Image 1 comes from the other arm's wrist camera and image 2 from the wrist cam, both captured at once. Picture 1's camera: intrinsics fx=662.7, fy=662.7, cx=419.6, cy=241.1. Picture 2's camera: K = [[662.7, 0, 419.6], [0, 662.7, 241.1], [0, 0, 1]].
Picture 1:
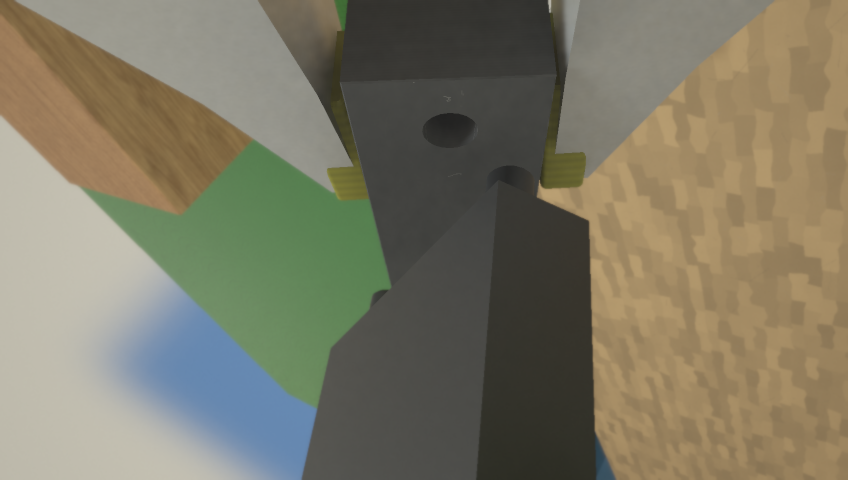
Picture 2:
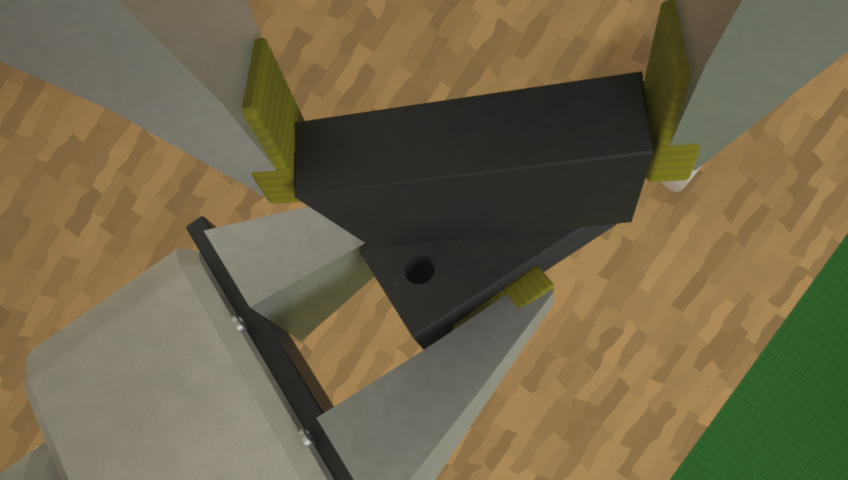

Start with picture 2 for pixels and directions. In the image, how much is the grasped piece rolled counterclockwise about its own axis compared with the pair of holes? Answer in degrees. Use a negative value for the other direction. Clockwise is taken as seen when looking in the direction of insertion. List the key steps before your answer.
Across its leading end, its midline runs from [403, 227] to [601, 206]
Matched to the pair of holes, that would run from [419, 273] to [581, 158]
So it's rolled about 30° clockwise
=> -30
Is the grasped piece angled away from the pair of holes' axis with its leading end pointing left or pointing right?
Right
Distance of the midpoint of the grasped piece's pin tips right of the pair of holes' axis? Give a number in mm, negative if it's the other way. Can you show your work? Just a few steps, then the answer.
Leading end at [499, 216], pair of holes at [488, 224]
Gap along the axis ≈ 5.7 mm
Pushed straight in, it lands at [501, 225]
Its miss has a component of 12.1 px right
Scale that way ≈ 4.01 px/mm
Offset = 12.1 / 4.01 = 3.0 mm
=> +3.0
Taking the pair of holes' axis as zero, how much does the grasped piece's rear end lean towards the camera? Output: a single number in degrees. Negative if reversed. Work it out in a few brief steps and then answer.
Leading end at [499, 216]
50 mm back along its center line: [465, 147]
If it were straight, that would be at [478, 105]
The difference has a component of 35.5 px closer to the camera
At about 5.04 px/mm, that's 35.5 / 5.04 = 7.0 mm
Its rear end leans asin(7.0 / 50) = 8° that way, so its leading end points farther from the camera
=> +8
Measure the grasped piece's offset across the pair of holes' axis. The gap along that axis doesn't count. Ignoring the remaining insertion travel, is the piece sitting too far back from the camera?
No.
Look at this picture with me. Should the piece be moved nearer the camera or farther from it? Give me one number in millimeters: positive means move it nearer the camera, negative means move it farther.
-1.0 mm
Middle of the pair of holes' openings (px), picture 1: [453, 209]
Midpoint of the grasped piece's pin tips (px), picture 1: [441, 246]
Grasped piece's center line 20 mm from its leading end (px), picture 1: [427, 355]
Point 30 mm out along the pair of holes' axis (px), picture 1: [455, 385]
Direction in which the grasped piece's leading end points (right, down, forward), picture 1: [0.12, -0.81, 0.57]
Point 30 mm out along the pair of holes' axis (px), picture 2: [475, 171]
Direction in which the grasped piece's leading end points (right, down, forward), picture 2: [0.23, 0.20, 0.95]
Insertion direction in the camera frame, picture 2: [0.18, 0.35, 0.92]
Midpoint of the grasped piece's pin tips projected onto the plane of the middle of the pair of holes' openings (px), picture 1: [441, 216]
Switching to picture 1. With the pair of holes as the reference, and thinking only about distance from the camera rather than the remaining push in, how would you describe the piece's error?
Further from the camera than the target
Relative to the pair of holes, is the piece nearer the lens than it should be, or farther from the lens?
Farther
